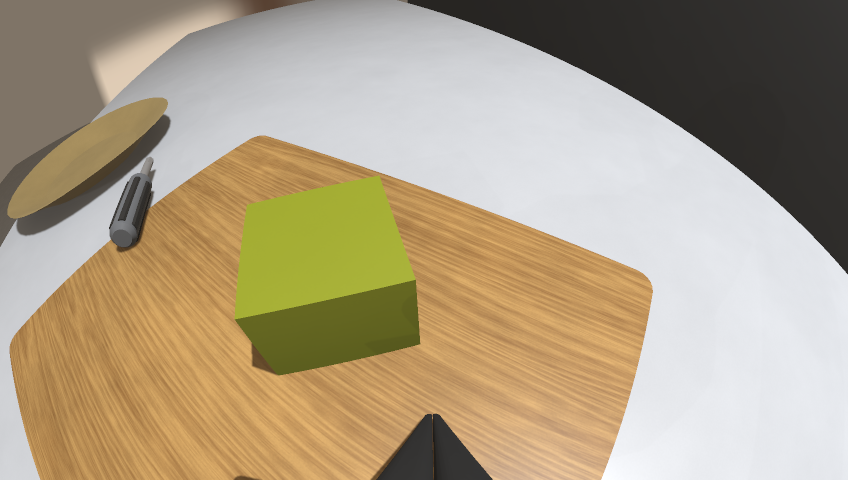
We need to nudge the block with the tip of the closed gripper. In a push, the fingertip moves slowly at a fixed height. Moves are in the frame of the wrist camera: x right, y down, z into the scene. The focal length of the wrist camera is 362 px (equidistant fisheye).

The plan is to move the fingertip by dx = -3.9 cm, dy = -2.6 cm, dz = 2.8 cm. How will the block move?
It slides, and turns clockwise by about 10° (seen from above).
